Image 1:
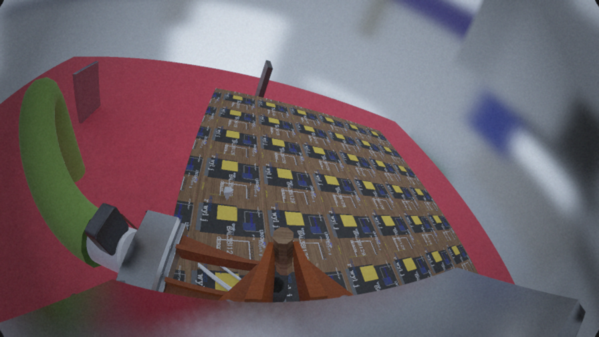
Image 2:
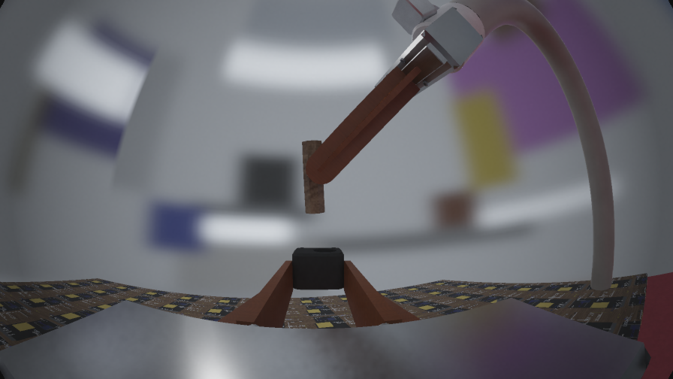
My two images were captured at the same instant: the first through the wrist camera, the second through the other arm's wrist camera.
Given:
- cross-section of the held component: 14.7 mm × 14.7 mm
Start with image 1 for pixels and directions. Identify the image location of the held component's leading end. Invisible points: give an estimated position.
[284, 268]

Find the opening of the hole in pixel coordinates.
[275, 284]

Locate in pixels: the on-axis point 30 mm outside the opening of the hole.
[278, 274]

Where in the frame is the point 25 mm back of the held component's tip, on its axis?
[283, 255]

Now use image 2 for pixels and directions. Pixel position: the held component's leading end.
[315, 212]

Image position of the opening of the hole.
[325, 249]

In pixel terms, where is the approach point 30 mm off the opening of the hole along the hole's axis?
[325, 210]

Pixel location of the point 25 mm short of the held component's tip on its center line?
[313, 179]

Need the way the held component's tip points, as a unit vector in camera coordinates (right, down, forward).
[0.05, 1.00, 0.06]

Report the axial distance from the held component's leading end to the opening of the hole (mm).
28.4

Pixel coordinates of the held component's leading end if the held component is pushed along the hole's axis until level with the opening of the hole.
[315, 248]

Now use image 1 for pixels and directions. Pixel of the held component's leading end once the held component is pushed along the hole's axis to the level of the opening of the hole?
[281, 278]

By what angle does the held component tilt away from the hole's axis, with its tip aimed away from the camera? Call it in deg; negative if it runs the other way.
-1

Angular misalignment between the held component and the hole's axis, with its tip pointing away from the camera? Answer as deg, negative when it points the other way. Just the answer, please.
-1

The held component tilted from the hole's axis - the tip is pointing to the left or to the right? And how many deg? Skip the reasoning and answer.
9 deg right

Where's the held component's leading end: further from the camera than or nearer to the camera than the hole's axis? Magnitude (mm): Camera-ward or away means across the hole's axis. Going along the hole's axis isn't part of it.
8.4 mm further

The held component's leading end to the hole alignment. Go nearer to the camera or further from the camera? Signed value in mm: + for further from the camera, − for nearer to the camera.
-8.4

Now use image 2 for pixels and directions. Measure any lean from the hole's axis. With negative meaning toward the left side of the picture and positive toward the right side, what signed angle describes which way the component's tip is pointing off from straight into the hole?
+3°
